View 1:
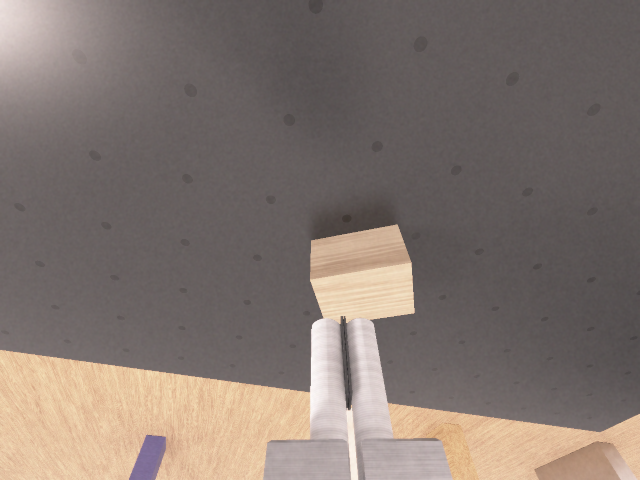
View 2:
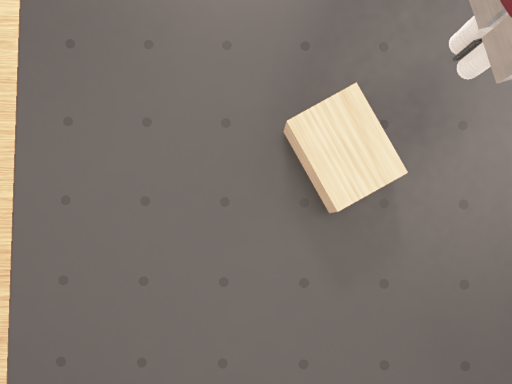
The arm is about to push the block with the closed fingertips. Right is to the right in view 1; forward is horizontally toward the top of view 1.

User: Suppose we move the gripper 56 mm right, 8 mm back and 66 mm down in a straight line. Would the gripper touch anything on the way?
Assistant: No
